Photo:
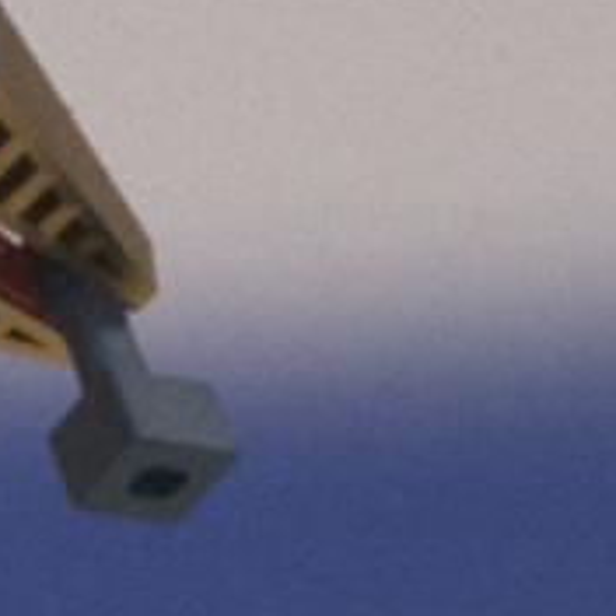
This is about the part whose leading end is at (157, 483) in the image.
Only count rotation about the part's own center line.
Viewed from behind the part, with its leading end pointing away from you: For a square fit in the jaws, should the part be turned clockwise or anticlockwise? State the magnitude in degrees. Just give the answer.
anticlockwise, 12°
